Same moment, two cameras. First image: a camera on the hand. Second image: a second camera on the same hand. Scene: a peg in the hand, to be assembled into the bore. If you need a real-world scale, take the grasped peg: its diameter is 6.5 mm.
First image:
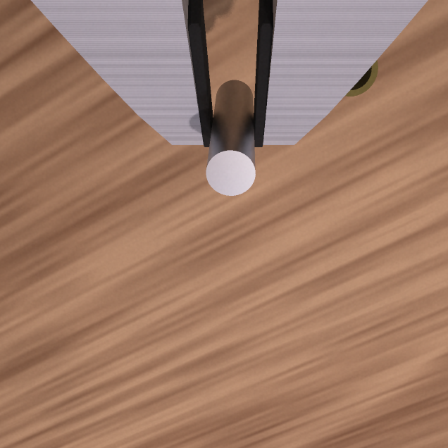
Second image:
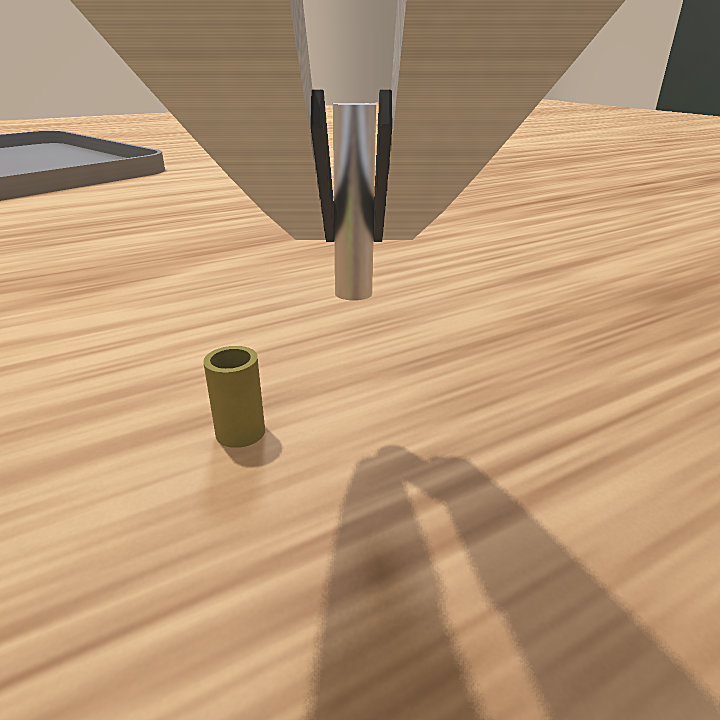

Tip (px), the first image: [234, 98]
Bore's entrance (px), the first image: [352, 70]
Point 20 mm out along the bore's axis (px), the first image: [373, 99]
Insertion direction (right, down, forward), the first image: [0.00, -0.53, 0.85]
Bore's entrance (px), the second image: [230, 358]
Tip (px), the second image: [353, 293]
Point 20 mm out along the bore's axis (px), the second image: [216, 251]
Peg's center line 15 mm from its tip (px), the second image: [354, 205]
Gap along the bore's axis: 11.8 mm
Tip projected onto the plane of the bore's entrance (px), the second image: [353, 353]
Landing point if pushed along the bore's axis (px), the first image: [235, 82]
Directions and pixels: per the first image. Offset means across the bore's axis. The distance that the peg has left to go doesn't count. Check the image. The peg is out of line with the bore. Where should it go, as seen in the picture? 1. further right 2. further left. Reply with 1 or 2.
1
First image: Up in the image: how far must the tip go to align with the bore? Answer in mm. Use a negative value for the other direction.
2.1
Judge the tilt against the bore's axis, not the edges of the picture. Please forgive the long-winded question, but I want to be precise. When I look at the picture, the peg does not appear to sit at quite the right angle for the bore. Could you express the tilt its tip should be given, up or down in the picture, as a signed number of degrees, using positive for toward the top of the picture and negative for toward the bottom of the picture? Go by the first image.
-3°
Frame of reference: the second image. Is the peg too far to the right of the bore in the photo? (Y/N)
Y
